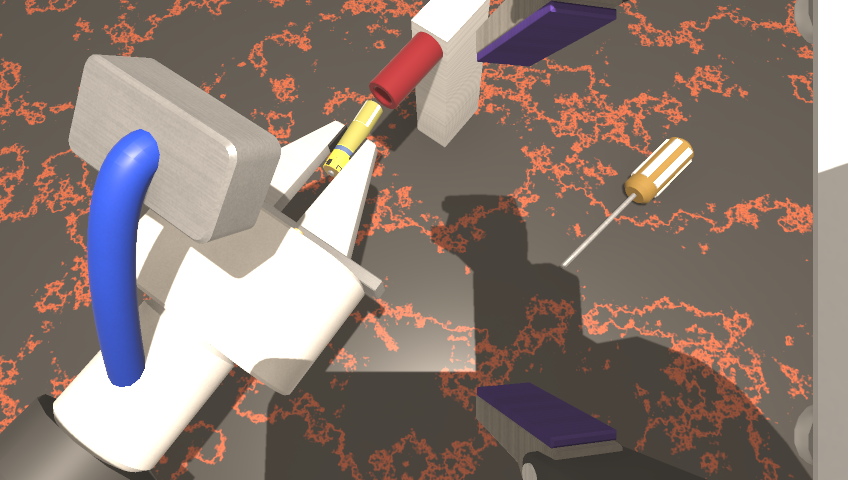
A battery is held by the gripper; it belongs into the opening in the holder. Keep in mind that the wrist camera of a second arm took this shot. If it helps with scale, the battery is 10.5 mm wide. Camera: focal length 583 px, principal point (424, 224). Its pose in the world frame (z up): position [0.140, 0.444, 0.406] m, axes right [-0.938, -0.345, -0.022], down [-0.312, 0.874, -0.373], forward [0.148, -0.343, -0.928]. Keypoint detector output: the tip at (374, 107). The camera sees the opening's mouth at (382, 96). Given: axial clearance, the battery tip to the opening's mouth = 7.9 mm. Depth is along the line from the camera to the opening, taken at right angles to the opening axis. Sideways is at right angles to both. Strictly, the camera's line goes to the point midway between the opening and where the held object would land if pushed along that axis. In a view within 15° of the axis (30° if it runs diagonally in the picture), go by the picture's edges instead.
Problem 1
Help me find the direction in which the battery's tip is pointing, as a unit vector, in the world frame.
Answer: [-0.10, -0.99, -0.08]
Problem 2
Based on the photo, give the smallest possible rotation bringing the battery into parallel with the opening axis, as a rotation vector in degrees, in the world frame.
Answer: [-4, 1, -12]
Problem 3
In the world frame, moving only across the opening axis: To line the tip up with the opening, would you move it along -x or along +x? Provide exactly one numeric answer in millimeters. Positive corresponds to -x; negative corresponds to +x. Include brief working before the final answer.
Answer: Move right ≈ -0.7 mm, along [-0.85, 0.27, -0.45]
Move farther from the camera ≈ 0.9 mm, along [0.43, -0.14, -0.89]
x: -0.7 × -0.85 + 0.9 × 0.43 = 1.0 mm
Answer: -1.0
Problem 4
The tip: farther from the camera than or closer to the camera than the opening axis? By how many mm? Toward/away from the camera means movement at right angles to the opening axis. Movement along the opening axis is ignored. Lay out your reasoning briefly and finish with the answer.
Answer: Tip at (374, 107), opening at (382, 96)
Gap along the axis ≈ 7.9 mm
Pushed straight in, it lands at (383, 96)
Its miss has a component of 0.7 px closer to the camera
Scale that way ≈ 0.75 px/mm
Offset = 0.7 / 0.75 = 0.9 mm
Answer: 0.9 mm closer
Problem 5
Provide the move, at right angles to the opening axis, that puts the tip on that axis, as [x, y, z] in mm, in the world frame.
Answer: [1.0, -0.3, -0.5]
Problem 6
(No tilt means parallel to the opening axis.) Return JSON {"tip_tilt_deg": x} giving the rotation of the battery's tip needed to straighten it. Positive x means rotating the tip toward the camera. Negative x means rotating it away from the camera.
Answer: {"tip_tilt_deg": 9}
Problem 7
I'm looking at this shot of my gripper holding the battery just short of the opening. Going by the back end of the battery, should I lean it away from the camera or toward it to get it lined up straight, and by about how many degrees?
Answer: Away from the camera, 9°
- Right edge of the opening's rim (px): (390, 104)
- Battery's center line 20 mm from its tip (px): (355, 135)
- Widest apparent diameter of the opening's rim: 23 px
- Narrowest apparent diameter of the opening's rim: 9 px
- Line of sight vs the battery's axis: 59 deg
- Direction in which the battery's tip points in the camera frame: [0.44, -0.81, 0.40]
